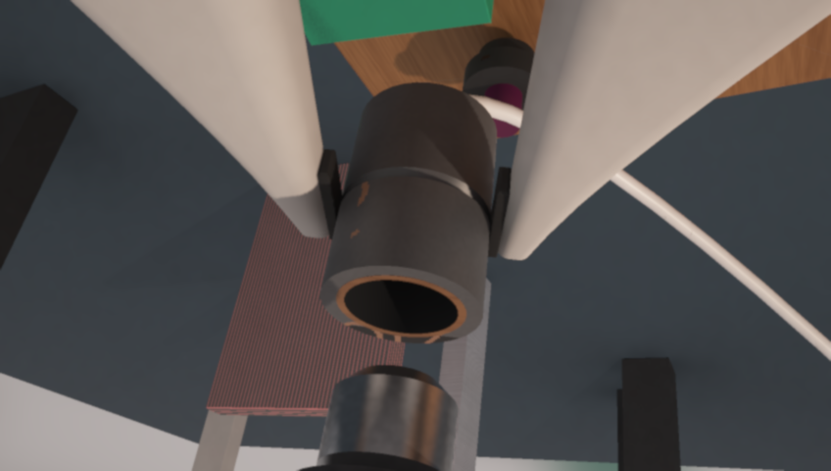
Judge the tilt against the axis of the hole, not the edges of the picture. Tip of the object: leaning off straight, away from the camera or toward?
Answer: Away
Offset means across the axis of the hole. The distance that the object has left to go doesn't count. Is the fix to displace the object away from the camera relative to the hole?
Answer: Yes
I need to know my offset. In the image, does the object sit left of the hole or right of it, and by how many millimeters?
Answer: Right of it, 1.1 mm
